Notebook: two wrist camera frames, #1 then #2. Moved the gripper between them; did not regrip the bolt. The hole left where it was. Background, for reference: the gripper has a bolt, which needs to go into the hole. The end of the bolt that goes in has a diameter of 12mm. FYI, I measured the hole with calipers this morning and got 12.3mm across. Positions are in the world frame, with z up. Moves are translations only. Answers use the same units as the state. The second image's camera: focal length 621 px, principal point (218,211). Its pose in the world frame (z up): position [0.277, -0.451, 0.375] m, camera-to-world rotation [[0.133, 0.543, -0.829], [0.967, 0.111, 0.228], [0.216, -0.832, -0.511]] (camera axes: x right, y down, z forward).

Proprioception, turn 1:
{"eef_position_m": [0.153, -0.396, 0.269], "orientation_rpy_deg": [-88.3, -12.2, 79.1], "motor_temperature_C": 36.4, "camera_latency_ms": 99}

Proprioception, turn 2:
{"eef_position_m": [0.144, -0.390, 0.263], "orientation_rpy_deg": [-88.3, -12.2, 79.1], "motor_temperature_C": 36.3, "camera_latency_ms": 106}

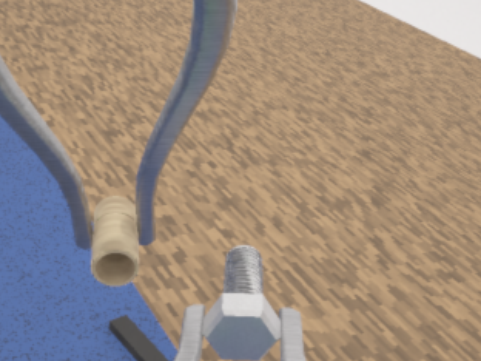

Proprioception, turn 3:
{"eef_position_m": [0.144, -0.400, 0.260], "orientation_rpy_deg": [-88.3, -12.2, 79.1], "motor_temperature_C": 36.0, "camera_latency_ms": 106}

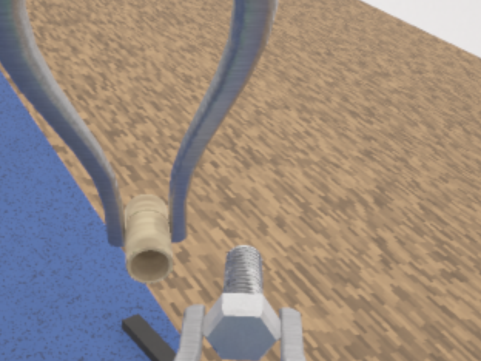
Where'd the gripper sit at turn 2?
[0.144, -0.390, 0.263]
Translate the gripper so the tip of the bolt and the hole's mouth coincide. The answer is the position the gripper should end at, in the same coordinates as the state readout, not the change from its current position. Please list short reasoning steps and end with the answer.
Now at [0.144, -0.400, 0.260]
Move by [-0.001, -0.029, -0.007]
x: 0.144 - 0.001 = 0.143
y: -0.400 - 0.029 = -0.429
z: 0.260 - 0.007 = 0.253
Final answer: [0.143, -0.429, 0.253]
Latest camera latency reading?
106 ms
